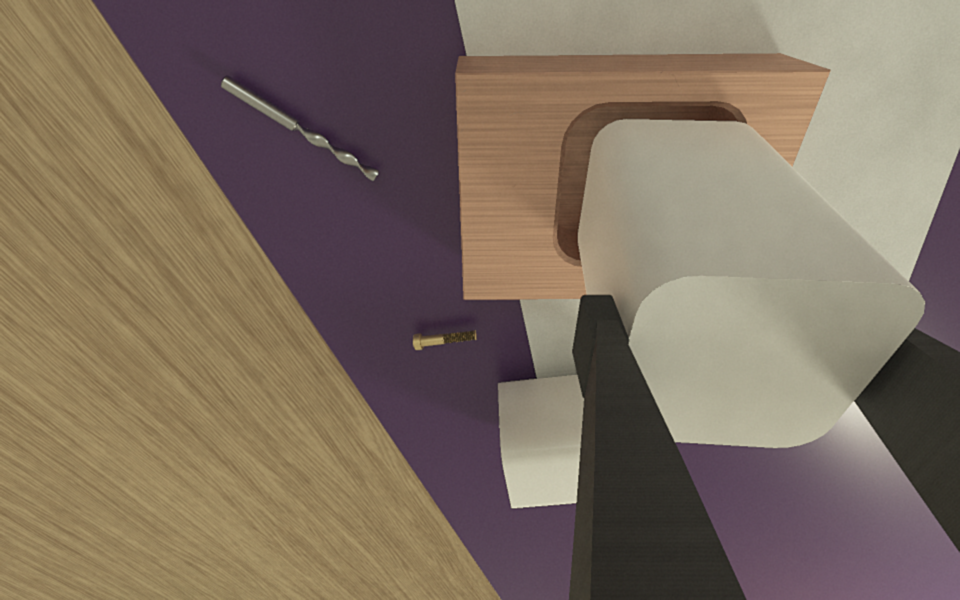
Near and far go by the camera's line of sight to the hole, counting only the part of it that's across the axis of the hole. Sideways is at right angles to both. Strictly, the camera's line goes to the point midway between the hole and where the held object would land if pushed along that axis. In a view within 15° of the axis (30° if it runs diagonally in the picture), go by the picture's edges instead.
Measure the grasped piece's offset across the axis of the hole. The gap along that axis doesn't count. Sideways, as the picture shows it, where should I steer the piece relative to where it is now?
Further left
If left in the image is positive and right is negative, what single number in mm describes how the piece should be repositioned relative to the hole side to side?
+4.2 mm
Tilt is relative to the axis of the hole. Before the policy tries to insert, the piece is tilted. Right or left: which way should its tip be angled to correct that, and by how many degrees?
Left, 6 degrees
